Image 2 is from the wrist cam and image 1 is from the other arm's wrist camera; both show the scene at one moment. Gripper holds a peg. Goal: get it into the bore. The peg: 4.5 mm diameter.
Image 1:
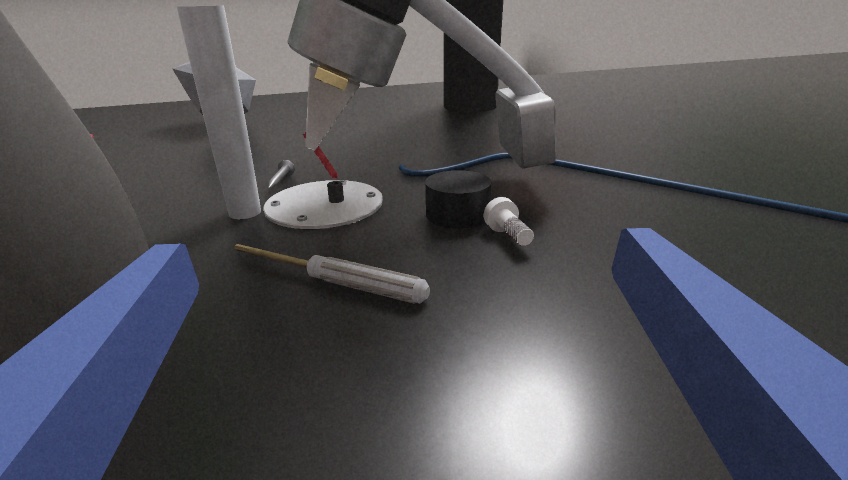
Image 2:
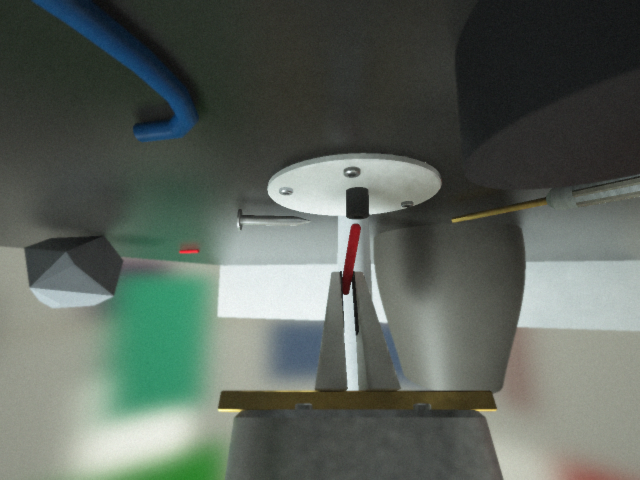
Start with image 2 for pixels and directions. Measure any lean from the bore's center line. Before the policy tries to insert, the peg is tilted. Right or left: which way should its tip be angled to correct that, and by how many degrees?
Left, 10.7 degrees
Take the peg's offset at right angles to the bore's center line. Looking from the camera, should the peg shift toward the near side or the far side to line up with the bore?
Far side
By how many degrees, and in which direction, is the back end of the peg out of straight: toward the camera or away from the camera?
28.0°, away from the camera
